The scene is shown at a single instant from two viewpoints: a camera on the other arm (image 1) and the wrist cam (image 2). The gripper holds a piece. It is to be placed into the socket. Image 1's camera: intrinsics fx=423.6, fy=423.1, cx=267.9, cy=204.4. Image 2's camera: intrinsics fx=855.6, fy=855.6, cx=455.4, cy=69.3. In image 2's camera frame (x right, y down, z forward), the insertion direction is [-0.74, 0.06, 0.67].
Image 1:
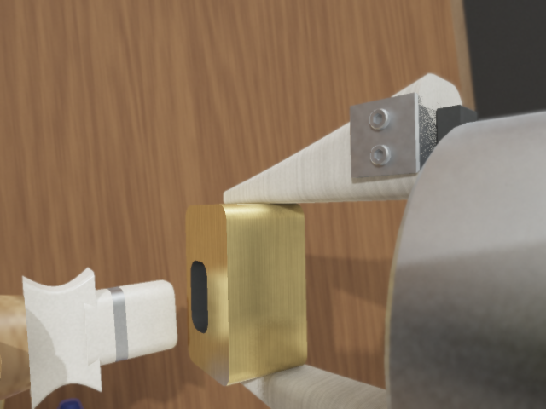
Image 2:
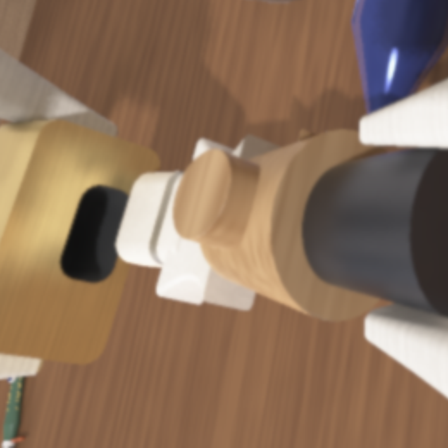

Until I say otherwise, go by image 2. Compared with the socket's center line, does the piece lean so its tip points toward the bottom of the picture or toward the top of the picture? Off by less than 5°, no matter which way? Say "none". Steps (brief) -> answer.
Tip at (147, 218)
50 mm back along its center line: (276, 221)
If it were straight, that would be at (271, 232)
The difference has a component of 11.3 px toward the top of the picture
At about 5.09 px/mm, that's 11.3 / 5.09 = 2.2 mm
Its rear end leans asin(2.2 / 50) = 3° that way, so its tip points toward the bottom of the picture
Answer: none

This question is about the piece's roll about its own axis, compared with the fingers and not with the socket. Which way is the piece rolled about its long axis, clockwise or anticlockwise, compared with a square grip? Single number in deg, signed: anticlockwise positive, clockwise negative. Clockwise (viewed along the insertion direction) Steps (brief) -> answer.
Across its tip, its midline runs from (134, 261) to (159, 178)
Square in the fingers, that would run from (149, 261) to (144, 176)
So it's rolled about 22° clockwise
Answer: -22

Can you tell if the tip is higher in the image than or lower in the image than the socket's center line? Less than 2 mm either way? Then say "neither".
higher

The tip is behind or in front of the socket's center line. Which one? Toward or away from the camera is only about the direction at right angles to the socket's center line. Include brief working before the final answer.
Image 2: tip at (147, 218), socket at (97, 233)
Image 1: tip at (169, 312), socket at (199, 296)
Let g be the gap along the axis, d the offset away from image 2's camera, and s the offset downward in image 2
s ≈ -4.8 mm
In image 2 it looks 10.1 mm out along the axis: 0.43 g + 0.9 d + 0.02 s = 10.1
In image 1 it looks 9.8 mm out along the axis: 0.93 g + 0.37 d - 0.04 s = 9.8
Solving: g = 7.2 mm, d = 7.9 mm
Answer: behind

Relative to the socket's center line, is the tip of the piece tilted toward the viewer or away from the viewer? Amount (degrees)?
toward, 1°

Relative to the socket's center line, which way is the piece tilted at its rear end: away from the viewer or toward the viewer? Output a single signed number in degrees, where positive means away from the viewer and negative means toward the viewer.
1
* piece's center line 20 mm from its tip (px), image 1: (104, 325)
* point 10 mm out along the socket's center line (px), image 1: (168, 300)
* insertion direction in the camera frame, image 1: [0.85, -0.01, 0.53]
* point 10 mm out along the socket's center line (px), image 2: (117, 236)
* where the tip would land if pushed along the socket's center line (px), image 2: (132, 217)
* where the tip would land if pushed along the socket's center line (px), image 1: (190, 309)

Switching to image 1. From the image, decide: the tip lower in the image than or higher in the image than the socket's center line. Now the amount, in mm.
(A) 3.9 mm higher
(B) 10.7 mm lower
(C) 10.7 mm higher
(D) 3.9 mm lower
D

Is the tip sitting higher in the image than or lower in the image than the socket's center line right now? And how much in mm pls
lower, 3.9 mm

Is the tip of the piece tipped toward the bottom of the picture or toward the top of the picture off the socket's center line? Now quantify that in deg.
up, 2°

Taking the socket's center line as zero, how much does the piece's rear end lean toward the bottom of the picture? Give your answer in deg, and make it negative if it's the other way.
2
